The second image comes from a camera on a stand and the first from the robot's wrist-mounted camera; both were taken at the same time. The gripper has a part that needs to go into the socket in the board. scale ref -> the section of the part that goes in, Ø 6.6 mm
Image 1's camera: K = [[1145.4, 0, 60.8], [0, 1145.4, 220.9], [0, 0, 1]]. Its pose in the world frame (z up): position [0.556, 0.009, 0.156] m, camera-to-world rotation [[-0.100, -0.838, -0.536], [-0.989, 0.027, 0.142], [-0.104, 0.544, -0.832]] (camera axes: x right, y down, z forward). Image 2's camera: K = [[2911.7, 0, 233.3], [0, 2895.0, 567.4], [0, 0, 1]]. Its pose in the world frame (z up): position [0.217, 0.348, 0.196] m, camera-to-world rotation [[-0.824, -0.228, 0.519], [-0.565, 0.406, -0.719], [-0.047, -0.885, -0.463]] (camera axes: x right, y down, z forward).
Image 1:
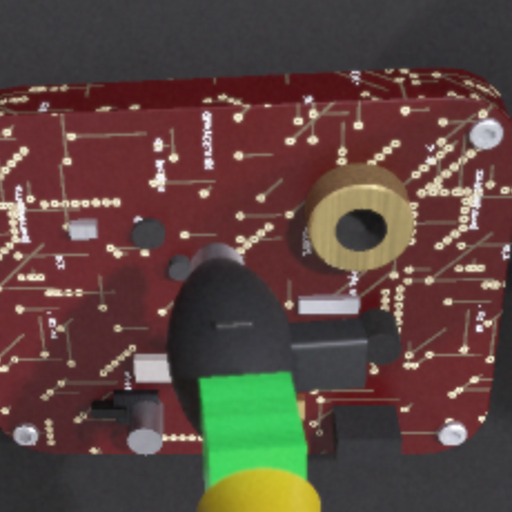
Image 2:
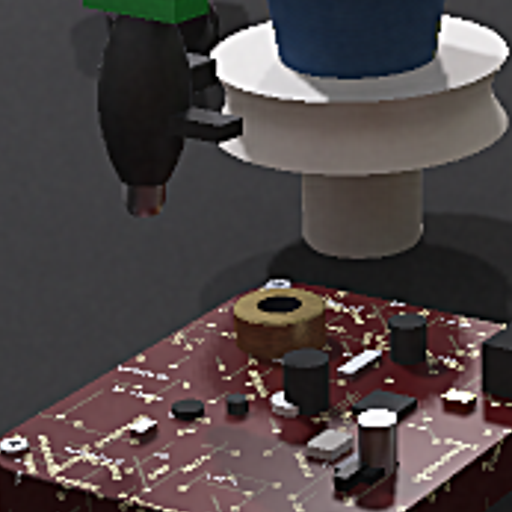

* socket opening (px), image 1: (360, 230)
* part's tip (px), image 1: (214, 256)
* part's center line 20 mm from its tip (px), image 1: (232, 362)
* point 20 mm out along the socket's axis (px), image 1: (378, 316)
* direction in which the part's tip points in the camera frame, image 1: [0.01, -0.56, 0.83]
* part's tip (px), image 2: (144, 212)
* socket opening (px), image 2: (279, 304)
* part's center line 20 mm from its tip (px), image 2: (145, 86)
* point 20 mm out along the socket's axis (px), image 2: (274, 187)
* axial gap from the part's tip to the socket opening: 20.9 mm
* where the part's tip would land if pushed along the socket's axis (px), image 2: (152, 336)
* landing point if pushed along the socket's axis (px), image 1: (213, 172)
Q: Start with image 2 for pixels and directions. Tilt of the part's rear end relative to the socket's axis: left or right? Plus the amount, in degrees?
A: right, 4 degrees
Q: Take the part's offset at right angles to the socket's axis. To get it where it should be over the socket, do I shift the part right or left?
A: right
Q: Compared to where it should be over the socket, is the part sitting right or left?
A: left
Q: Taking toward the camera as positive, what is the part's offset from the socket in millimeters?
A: 10.5 mm
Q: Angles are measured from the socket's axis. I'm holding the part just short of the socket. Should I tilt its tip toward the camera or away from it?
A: Away from the camera.
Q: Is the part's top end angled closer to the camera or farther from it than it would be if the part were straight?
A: It's angled farther from the camera.
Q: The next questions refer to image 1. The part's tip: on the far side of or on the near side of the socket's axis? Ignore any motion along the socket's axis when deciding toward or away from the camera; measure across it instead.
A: near side
